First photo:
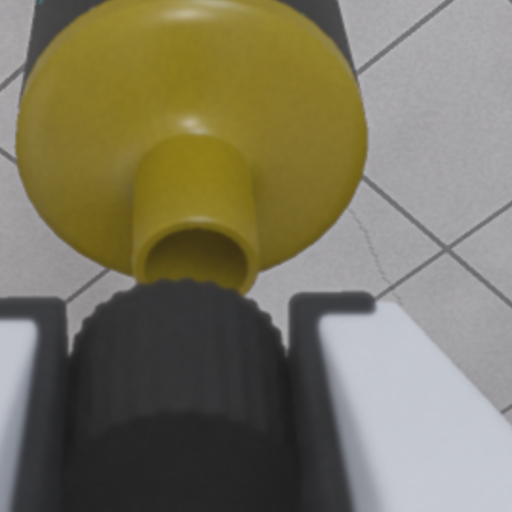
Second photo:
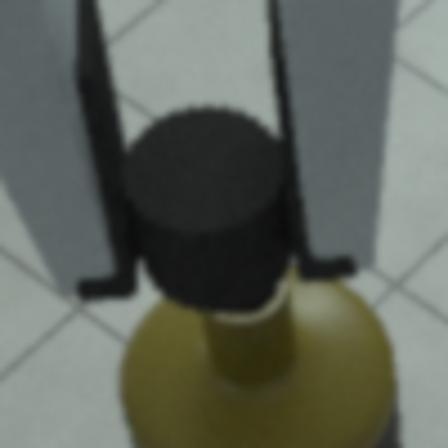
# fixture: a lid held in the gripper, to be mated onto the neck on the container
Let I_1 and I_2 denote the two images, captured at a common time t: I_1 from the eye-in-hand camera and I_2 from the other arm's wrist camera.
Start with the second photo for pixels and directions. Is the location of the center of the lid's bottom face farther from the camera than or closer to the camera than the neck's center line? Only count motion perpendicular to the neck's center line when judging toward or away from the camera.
closer
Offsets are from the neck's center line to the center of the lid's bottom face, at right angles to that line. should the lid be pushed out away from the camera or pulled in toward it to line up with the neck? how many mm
pushed out away from the camera, 1.8 mm
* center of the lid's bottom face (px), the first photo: (178, 360)
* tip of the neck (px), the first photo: (196, 268)
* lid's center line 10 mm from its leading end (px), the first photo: (180, 455)
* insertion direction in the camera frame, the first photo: [0.00, -0.49, 0.87]
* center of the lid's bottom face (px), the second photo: (218, 250)
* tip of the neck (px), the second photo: (241, 285)
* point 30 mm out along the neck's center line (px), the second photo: (210, 107)
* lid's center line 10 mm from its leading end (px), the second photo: (207, 191)
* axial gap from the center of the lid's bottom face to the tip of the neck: 9.1 mm
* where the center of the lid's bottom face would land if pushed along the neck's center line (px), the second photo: (227, 300)
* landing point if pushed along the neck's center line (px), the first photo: (176, 285)
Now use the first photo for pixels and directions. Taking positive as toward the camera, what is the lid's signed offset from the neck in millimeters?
-2.0 mm
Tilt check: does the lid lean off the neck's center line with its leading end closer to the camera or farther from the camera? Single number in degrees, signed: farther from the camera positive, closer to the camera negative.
0
